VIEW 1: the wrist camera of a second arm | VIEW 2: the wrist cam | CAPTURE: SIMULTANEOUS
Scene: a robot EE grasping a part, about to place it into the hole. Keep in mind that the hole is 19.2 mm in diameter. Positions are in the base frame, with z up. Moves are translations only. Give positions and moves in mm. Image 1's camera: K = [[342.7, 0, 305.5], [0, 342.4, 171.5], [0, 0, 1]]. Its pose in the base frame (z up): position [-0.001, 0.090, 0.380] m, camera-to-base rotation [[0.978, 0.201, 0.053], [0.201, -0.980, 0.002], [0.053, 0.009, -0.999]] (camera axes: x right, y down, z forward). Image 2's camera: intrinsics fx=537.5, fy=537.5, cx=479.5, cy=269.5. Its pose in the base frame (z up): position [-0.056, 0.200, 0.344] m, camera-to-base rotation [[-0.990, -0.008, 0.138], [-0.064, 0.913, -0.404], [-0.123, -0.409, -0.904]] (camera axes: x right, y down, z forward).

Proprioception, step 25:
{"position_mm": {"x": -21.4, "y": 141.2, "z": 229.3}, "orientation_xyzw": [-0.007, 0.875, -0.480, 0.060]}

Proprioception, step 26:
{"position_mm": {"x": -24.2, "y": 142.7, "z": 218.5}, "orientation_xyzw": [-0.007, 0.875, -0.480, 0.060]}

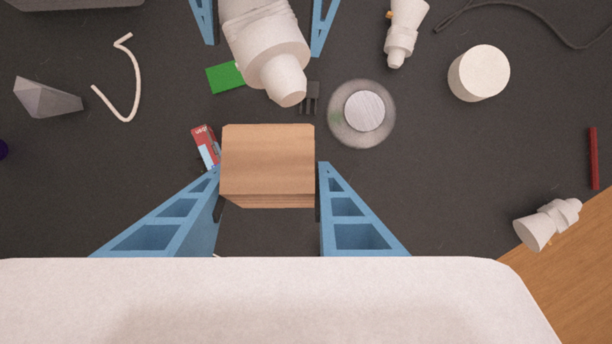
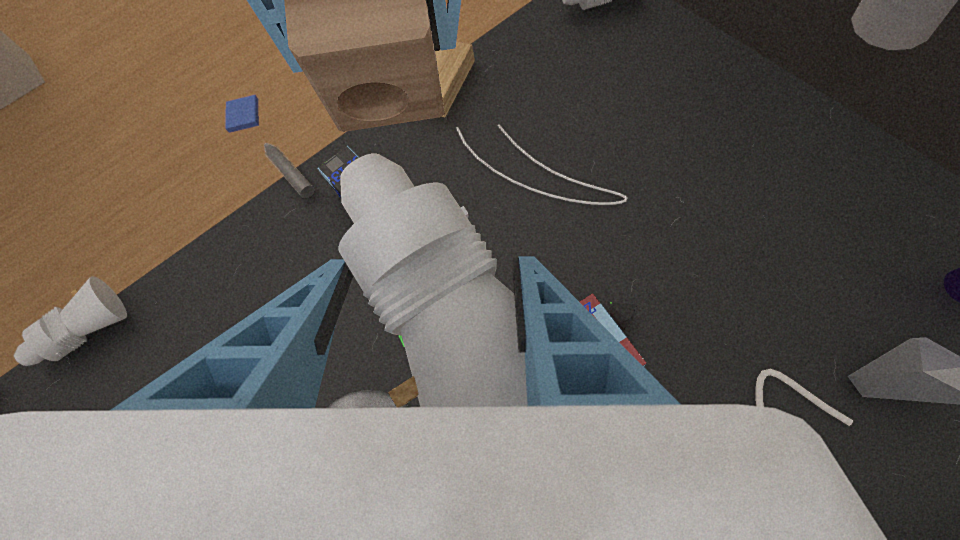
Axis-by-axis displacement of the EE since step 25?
{"x": -2.8, "y": 1.5, "z": -10.8}

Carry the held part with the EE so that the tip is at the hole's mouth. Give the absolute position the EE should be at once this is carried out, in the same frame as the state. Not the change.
{"x": -25.0, "y": 122.4, "z": 220.4}
